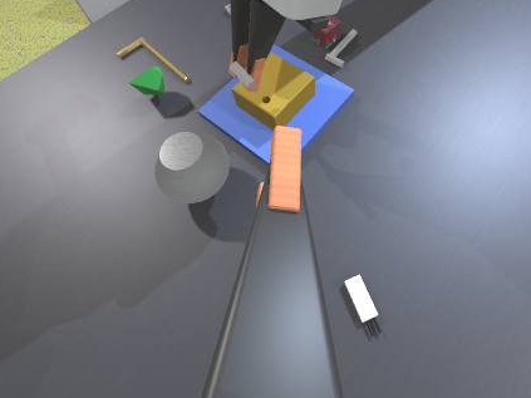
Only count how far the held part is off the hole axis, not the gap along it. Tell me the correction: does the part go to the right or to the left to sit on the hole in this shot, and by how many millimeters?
To the right, 6.3 millimeters

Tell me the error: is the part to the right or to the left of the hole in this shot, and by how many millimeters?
To the left, 6.3 millimeters

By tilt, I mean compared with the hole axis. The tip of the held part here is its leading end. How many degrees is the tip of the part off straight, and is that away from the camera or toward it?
19°, away from the camera

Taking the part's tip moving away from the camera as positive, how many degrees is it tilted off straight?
19°

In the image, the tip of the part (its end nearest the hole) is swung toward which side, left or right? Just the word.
right

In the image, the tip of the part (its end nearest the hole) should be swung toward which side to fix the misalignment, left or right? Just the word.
left
